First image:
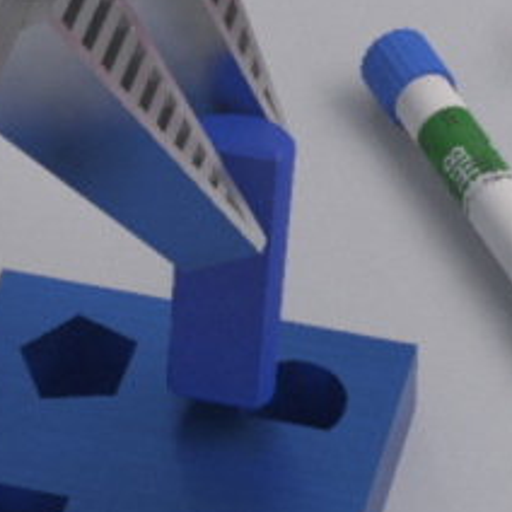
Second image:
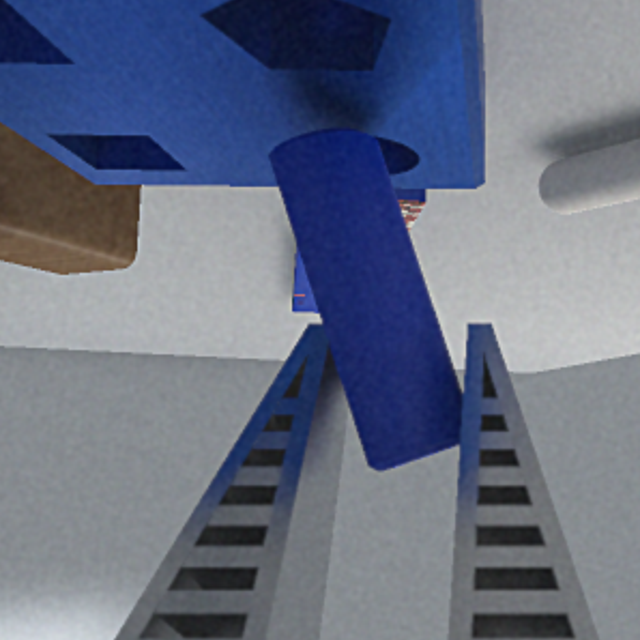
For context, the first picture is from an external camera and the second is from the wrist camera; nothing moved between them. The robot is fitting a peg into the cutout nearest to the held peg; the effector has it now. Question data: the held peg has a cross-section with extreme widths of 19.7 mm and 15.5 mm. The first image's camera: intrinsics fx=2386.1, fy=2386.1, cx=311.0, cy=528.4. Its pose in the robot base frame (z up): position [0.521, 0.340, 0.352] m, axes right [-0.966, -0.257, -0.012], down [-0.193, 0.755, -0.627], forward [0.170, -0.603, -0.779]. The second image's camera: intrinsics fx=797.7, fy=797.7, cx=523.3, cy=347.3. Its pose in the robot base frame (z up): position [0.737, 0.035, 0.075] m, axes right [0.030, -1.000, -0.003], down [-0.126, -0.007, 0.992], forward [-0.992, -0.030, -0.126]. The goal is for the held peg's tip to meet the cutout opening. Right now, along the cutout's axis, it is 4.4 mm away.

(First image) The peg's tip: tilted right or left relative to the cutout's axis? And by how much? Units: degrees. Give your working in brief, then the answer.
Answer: Tip at [219, 390]
50 mm back along its center line: [239, 136]
If it were straight, that would be at [207, 188]
The difference has a component of 33.6 px right
At about 5.95 px/mm, that's 33.6 / 5.95 = 5.6 mm
Its rear end leans asin(5.6 / 50) = 6° that way, so its tip points left
Answer: left, 6°

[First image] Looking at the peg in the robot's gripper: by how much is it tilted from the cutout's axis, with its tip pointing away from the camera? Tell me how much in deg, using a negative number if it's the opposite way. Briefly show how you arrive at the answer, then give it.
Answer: If it were straight, the peg would be seen about 42° from end-on
It's seen about 60° from end-on
Its rear end leans 60 - 42 = 18° away from the camera, so its tip points toward the camera
Answer: -18
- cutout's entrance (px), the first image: [293, 400]
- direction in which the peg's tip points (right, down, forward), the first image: [-0.09, 0.84, 0.54]
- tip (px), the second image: [316, 154]
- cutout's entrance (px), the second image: [361, 156]
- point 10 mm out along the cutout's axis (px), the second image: [360, 212]
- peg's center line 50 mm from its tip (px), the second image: [415, 457]
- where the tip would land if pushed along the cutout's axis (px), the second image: [317, 127]
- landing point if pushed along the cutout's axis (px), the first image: [220, 407]
